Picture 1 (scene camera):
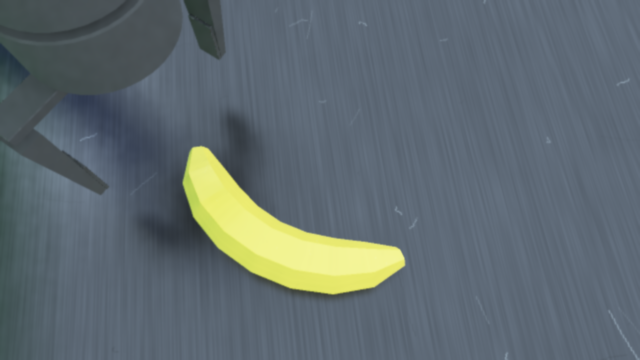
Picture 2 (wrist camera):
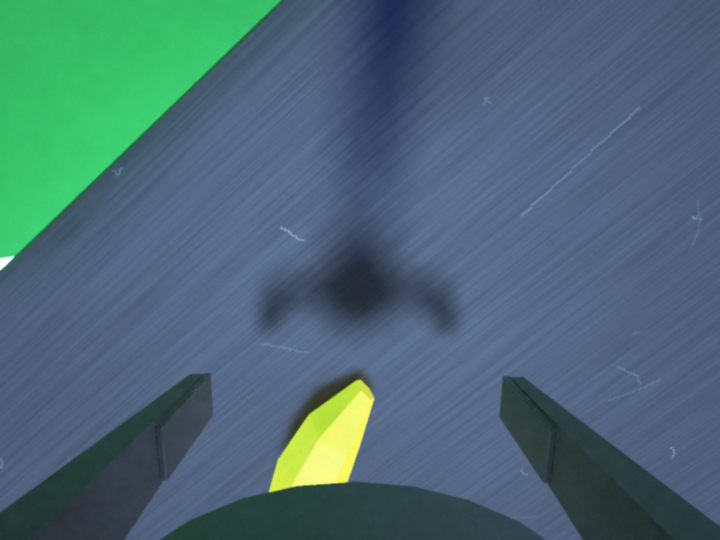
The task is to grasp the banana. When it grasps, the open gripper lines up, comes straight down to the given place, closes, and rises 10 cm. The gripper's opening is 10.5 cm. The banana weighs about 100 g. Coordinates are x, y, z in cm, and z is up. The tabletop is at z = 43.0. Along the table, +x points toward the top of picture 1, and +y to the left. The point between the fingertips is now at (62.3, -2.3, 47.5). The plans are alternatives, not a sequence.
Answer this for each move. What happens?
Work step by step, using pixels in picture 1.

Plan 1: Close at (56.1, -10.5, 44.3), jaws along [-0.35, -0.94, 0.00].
Open fingertips: (215, 198) and (367, 253)
Their height above the table: 1.3 cm
Way in: a finger hits the banana at (204, 201).
Answer: A finger hits the banana on the way in.

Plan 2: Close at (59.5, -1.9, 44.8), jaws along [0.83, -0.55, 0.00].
Open fingertips: (104, 237) and (209, 113)
Their height above the table: 1.8 cm
Way in: clear.
Between the pads: nothing. They close 0.3 cm short of it.
Answer: The fingers miss it, and close on air.

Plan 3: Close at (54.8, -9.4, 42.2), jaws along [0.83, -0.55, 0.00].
Open fingertips: (226, 318) and (317, 189)
Their height above the table: -0.8 cm
Way in: a finger hits the table at (308, 180).
Answer: A finger hits the table on the way in.
